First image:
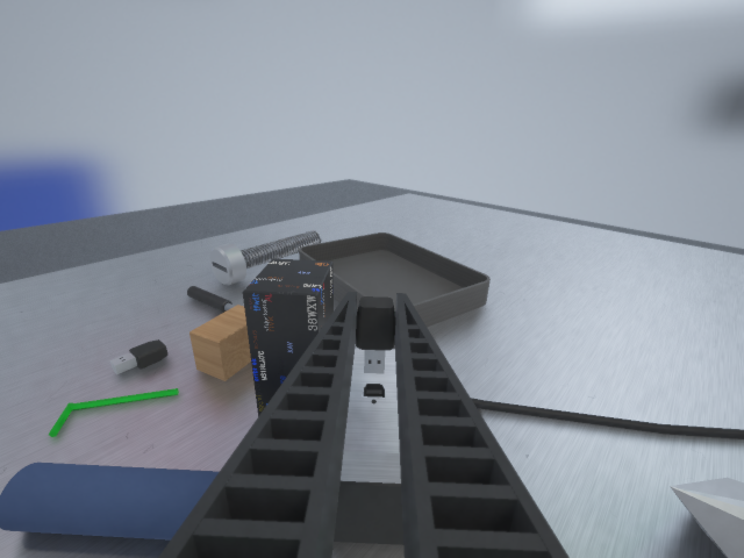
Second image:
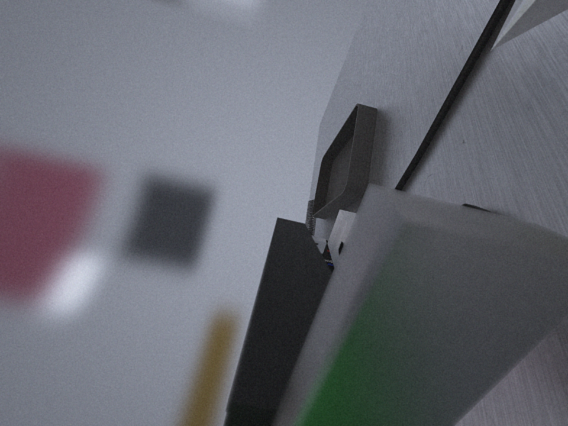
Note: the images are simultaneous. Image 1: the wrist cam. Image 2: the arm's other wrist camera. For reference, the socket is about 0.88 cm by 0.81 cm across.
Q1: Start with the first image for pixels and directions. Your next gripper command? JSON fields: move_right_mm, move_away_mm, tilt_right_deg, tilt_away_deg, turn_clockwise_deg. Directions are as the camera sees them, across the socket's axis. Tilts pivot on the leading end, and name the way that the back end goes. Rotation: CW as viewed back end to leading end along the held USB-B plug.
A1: {"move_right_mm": 0.3, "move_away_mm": -0.2, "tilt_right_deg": 0, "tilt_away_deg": 0, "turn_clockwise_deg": 0}
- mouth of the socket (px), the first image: [374, 390]
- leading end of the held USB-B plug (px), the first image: [374, 367]
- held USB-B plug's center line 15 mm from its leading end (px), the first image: [375, 336]
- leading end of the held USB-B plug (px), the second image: [324, 245]
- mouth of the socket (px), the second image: [341, 248]
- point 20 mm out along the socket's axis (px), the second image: [310, 242]
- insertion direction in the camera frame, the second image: [0.97, 0.22, 0.06]
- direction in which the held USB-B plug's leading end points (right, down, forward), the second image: [0.97, 0.22, 0.06]
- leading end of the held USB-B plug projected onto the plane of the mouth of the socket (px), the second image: [340, 248]
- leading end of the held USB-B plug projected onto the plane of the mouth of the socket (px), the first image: [373, 389]
